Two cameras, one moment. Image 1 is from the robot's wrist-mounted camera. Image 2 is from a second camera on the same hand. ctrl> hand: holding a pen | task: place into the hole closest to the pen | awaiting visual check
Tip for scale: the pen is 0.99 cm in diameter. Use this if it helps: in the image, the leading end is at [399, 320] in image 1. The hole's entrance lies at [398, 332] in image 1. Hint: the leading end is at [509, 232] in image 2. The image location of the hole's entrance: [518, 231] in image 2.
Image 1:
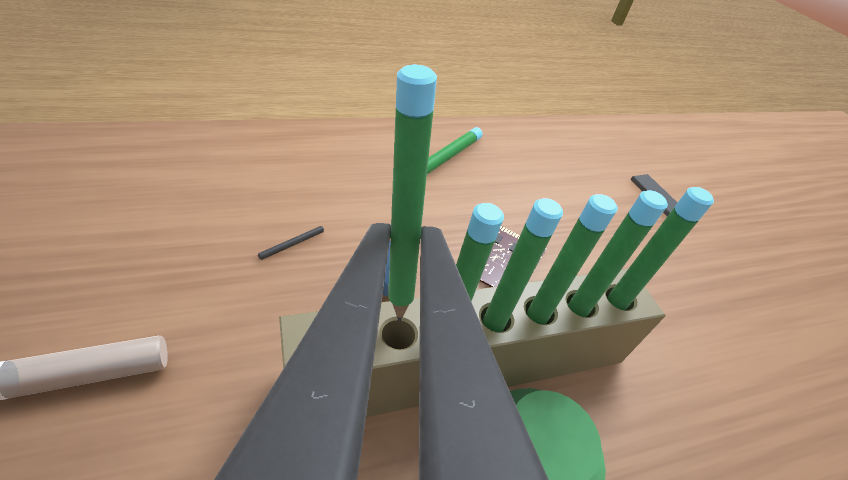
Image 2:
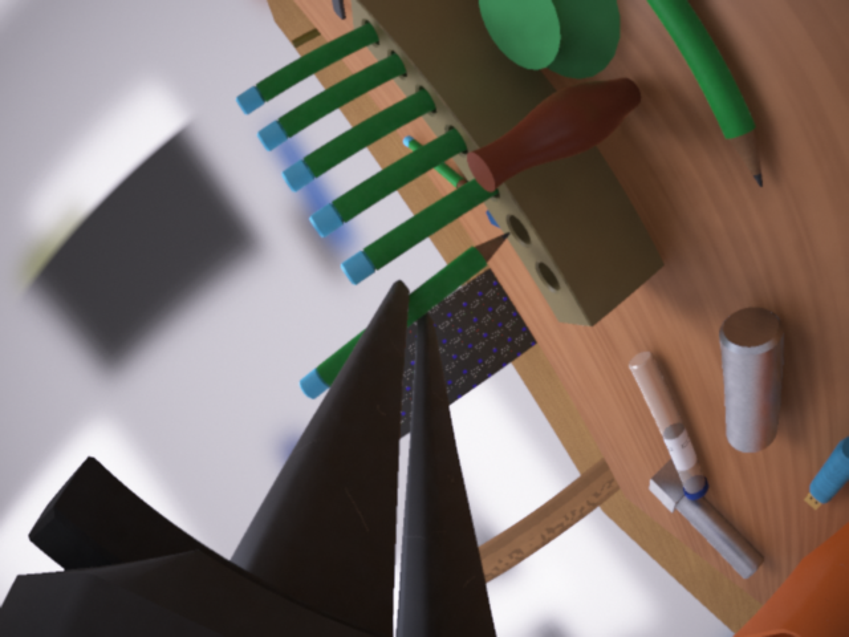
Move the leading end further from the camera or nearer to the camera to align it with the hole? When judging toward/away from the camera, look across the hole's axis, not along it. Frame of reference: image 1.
nearer
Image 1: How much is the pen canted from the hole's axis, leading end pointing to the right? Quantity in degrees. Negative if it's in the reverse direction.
4.5
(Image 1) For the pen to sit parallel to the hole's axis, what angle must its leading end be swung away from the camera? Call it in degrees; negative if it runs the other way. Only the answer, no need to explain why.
1.1
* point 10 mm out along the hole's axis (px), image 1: [401, 318]
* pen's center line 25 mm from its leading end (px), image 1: [402, 280]
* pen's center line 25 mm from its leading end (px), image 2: [461, 270]
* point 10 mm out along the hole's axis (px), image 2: [498, 244]
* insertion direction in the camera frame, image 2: [0.82, -0.56, 0.07]
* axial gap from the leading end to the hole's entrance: 1.7 mm
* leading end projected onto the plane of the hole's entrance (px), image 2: [512, 230]
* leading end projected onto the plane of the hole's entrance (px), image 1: [399, 322]
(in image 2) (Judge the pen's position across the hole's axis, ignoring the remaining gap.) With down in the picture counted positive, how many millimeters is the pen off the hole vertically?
-1.4 mm
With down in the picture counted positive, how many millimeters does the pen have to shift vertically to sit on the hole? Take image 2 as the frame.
1.4 mm
